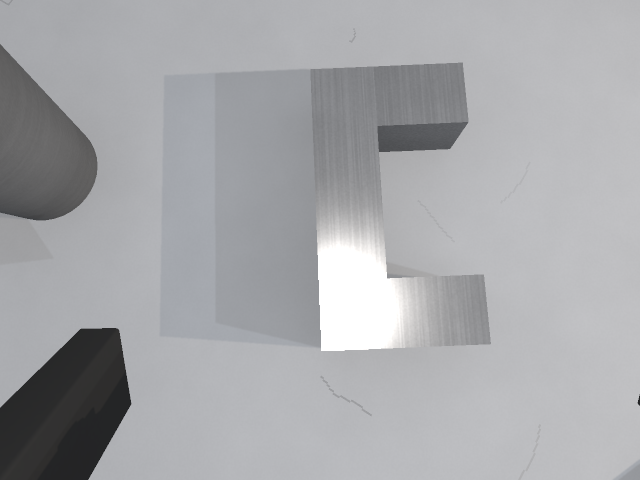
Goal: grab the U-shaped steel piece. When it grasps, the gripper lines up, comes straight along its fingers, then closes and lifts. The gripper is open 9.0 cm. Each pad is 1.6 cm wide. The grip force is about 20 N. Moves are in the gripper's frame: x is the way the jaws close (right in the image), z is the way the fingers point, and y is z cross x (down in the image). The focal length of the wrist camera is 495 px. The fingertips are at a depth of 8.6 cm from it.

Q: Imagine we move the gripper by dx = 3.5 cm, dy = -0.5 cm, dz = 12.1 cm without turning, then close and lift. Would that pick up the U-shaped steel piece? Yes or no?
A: No
